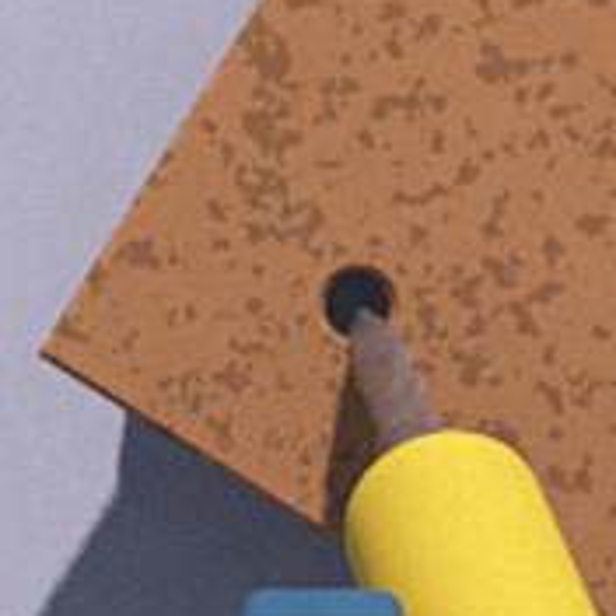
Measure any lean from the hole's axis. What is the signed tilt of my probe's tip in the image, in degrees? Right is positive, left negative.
-5.2°
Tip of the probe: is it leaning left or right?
Left.
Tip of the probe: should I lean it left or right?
Right.
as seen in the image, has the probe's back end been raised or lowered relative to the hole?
it's been lowered.
